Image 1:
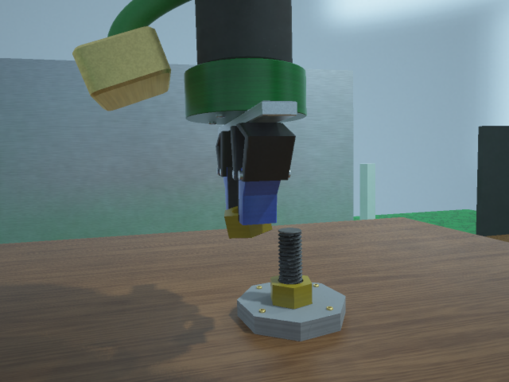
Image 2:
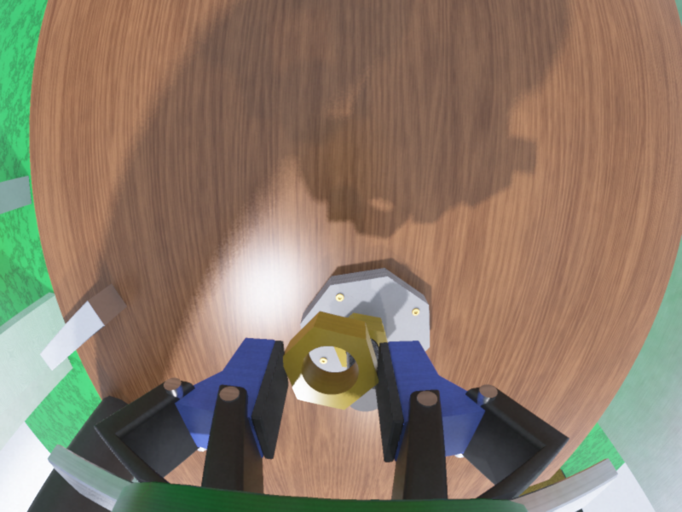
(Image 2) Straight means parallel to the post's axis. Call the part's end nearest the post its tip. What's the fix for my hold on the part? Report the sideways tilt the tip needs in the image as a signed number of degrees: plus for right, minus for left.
-3°

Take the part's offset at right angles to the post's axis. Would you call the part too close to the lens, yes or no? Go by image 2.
Yes

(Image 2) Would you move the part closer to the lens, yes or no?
No

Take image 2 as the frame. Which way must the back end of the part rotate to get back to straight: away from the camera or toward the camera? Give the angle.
Away from the camera, 11°

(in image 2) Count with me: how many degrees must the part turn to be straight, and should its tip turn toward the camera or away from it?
11 degrees, toward the camera.

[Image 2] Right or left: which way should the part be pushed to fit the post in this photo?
It should be pushed to the right.
